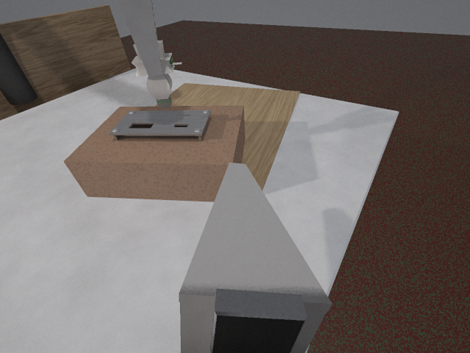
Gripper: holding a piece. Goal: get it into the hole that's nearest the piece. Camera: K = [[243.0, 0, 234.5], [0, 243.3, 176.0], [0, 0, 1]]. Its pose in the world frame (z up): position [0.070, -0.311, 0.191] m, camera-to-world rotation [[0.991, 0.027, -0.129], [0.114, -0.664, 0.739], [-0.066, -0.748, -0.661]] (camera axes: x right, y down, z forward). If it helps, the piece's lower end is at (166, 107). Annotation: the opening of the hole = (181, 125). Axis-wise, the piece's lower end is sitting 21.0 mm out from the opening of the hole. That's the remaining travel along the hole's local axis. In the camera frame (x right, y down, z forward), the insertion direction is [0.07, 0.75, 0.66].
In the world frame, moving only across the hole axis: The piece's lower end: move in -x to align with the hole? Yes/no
No

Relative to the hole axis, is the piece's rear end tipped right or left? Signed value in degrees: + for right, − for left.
0

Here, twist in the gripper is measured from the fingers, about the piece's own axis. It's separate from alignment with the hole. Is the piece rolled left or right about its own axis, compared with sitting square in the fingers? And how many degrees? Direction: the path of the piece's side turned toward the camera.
Unclear from this view: probably between 26 degrees left and 8 degrees right. A closer look or another angle would help.

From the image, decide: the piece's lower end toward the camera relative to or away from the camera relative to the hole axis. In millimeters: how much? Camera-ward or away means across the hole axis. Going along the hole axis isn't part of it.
Unclear from this view: somewhere between 1.0 mm away and 11.0 mm away. I'd look again from closer, or from another side.

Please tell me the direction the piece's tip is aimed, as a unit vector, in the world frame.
[-0.01, 0.03, -1.00]

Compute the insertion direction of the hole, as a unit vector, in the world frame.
[0.00, 0.00, -1.00]

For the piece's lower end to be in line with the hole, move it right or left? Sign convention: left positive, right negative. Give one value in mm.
-10.7

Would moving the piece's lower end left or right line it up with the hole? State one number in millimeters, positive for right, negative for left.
10.7

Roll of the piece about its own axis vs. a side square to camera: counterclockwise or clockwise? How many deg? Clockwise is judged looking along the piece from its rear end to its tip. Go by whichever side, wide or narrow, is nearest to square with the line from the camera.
Hard to tell from this view: probably between 41 degrees clockwise and 7 degrees clockwise. A closer look or another angle would help.

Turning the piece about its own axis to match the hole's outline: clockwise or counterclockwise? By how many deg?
Hard to tell from this view: probably between 38 degrees clockwise and 4 degrees clockwise. I'd look again from closer, or from another side.

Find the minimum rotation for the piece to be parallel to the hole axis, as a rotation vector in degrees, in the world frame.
[-2, 0, 0]

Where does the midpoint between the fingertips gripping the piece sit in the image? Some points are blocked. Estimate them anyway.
(155, 70)

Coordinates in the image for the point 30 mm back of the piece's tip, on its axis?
(158, 78)

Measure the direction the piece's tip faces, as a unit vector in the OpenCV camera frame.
[0.06, 0.73, 0.69]

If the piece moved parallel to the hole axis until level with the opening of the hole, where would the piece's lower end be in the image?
(171, 125)

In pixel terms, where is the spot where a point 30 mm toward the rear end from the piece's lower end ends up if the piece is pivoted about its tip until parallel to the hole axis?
(158, 78)
